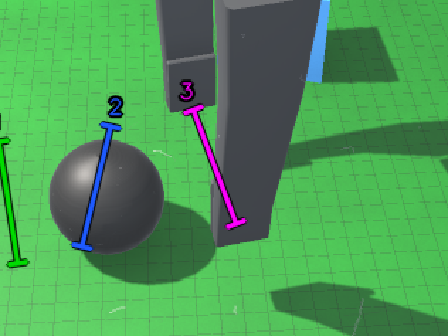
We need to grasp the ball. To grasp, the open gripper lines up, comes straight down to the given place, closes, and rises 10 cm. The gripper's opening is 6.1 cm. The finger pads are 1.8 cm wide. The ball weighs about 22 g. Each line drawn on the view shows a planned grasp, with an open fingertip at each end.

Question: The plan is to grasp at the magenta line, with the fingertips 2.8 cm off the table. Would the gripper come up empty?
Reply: Yes.
